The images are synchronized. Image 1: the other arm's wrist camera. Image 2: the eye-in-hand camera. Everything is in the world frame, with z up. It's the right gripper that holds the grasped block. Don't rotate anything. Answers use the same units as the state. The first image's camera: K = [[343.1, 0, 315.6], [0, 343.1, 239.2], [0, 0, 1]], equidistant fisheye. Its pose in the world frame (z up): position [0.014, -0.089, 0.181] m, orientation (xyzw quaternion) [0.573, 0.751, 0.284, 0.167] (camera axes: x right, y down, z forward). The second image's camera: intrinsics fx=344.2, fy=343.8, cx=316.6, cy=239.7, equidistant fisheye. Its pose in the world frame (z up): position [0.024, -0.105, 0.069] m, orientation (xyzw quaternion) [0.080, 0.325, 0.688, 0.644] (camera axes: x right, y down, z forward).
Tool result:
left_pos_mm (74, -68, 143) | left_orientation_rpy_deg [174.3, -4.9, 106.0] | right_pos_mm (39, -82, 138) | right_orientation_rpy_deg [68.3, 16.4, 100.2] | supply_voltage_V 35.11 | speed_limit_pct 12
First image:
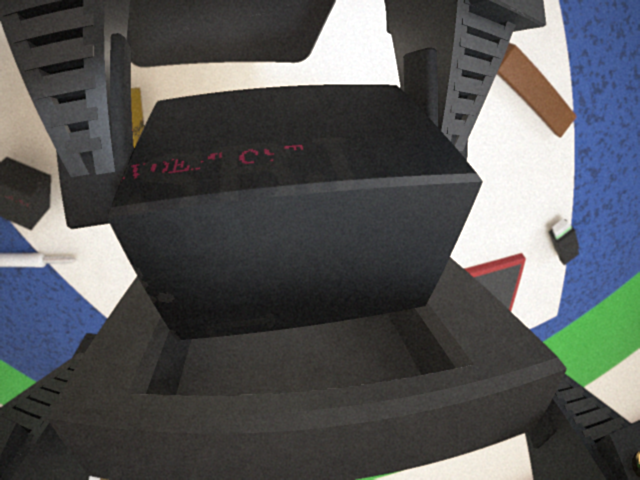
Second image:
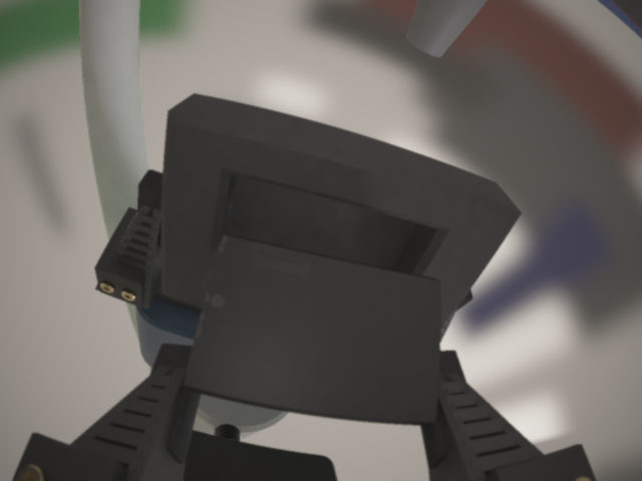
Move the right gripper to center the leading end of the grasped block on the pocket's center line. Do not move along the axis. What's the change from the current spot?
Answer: (-1, 0, 4)
